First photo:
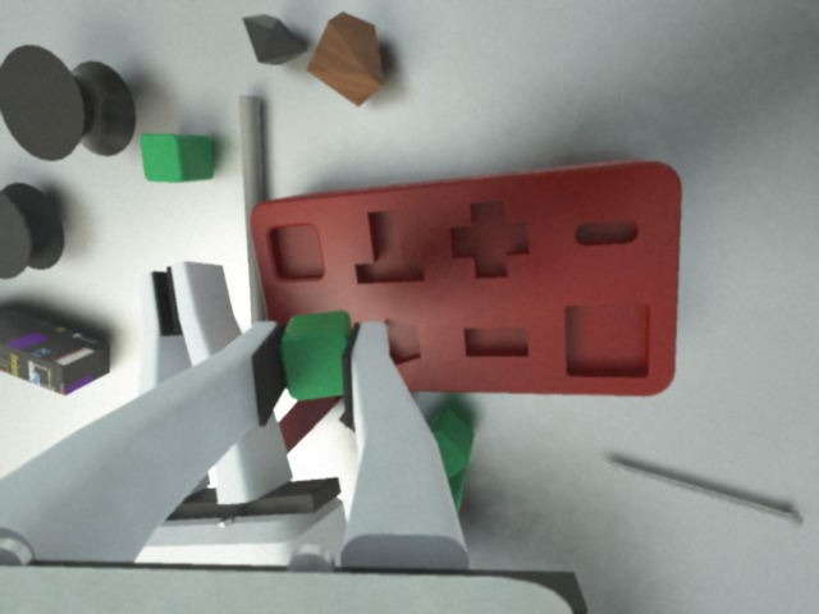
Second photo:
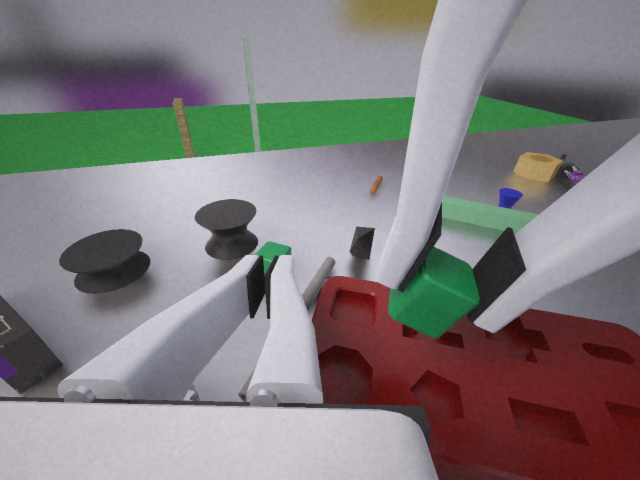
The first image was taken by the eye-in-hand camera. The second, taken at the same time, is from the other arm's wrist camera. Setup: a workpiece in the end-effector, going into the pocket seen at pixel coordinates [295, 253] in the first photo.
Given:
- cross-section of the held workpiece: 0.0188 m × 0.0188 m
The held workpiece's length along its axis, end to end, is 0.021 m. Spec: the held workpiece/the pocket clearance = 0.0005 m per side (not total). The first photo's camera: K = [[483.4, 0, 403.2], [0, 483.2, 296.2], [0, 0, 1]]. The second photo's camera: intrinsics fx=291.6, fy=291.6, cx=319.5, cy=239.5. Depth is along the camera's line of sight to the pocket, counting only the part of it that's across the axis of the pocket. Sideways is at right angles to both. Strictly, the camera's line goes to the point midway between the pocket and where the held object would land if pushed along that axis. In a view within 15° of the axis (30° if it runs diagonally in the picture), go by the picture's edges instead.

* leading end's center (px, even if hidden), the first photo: (323, 340)
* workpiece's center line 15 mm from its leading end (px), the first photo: (319, 358)
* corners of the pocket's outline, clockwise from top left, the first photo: (266, 229), (315, 224), (323, 278), (276, 280)
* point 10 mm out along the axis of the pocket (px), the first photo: (281, 259)
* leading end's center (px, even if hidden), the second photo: (412, 308)
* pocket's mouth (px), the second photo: (354, 304)
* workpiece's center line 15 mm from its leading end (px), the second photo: (438, 282)
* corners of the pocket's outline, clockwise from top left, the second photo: (337, 287), (376, 294), (373, 325), (329, 316)
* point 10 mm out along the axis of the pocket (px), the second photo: (356, 290)
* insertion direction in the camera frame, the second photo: [-0.02, 0.81, 0.58]
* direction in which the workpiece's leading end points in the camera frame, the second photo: [-0.36, 0.71, 0.61]
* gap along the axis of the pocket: 28.9 mm
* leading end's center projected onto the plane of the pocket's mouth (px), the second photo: (397, 356)
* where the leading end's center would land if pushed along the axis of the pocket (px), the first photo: (356, 312)
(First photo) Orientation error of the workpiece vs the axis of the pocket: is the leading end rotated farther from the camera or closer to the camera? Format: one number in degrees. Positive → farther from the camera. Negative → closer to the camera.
+18
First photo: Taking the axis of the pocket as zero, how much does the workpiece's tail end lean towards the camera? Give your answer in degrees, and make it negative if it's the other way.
+18
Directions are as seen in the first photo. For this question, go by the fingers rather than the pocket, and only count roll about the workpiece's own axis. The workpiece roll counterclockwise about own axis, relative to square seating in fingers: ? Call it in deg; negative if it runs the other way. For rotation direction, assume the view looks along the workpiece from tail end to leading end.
+5
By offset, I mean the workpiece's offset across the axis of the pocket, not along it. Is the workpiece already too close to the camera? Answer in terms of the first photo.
Yes
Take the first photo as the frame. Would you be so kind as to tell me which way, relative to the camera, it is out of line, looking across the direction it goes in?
Toward the camera
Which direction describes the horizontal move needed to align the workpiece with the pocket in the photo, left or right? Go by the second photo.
Left
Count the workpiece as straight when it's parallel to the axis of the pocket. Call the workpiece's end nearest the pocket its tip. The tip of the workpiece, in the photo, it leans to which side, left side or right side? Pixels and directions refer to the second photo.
left
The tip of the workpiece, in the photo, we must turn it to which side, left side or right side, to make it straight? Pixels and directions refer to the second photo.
right
